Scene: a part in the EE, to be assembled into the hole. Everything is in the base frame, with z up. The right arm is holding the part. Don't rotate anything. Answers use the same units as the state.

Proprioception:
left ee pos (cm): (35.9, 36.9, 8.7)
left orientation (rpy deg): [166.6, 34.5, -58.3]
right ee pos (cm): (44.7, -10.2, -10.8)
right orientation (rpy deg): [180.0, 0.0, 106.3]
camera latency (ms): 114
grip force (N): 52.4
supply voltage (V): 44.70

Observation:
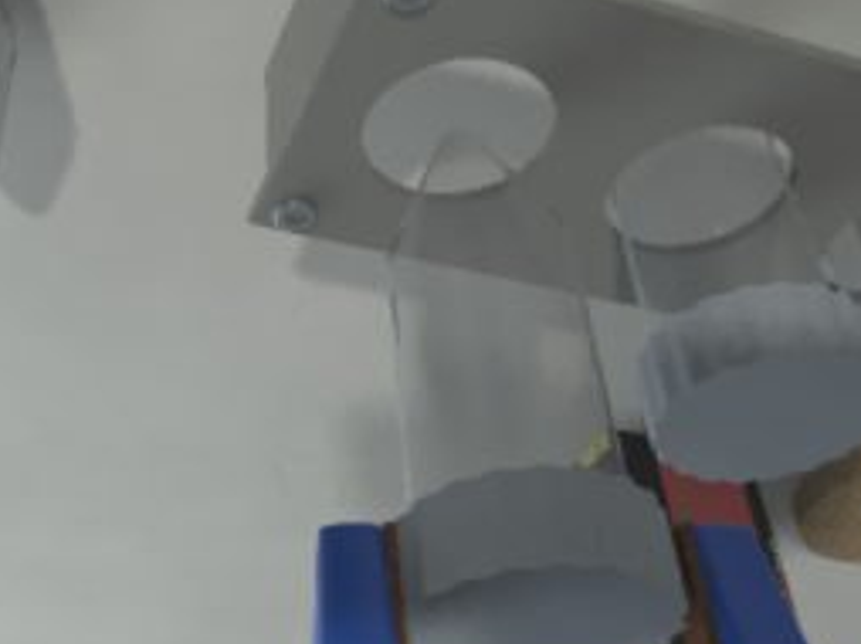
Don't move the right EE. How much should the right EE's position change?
(0.0, 0.0, 0.0)
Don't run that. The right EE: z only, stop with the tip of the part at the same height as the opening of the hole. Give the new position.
(44.7, -10.2, -10.9)
